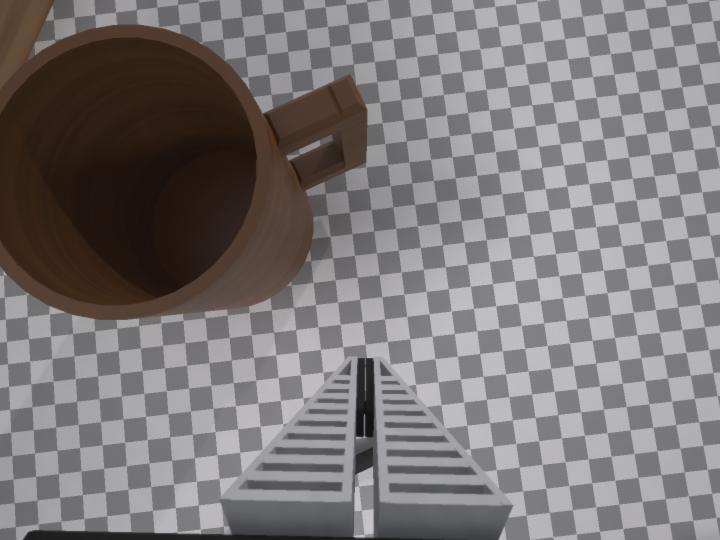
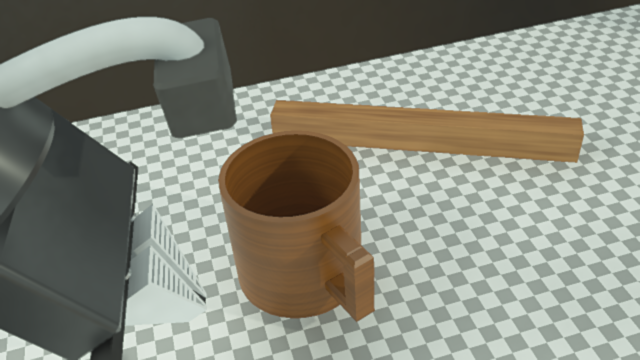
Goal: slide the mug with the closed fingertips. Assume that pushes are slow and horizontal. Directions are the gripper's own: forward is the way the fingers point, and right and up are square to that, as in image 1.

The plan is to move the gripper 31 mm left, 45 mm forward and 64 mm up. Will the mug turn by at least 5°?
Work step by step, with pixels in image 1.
The push goes from [365, 371] to [271, 117].
In image 1, it goes mostly up.
The center of mass is at [215, 202]. Projected to the push's height, it's at [188, 186].
The push's line passes right of the center of mass.
Pushing up, right of the center of mass, turns it counterclockwise.
Answer: Yes.

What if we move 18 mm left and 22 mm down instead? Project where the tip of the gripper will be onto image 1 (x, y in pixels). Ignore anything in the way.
[309, 418]

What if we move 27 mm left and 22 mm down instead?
[284, 417]
